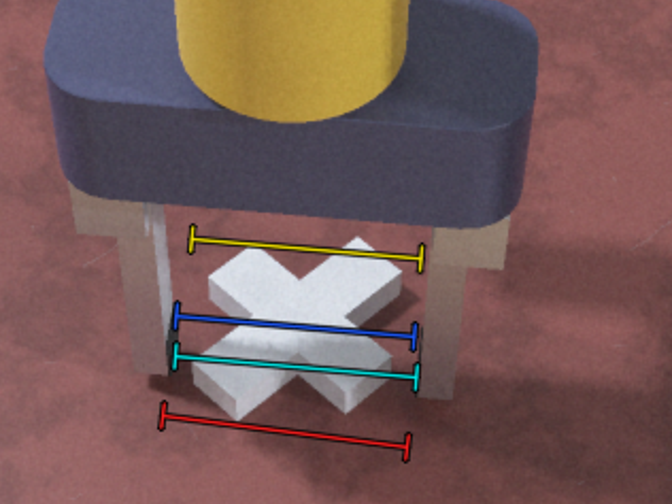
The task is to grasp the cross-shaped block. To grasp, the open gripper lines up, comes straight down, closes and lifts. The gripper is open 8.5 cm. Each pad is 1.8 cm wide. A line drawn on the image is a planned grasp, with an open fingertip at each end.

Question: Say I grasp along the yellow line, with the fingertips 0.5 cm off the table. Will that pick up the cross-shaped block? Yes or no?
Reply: No
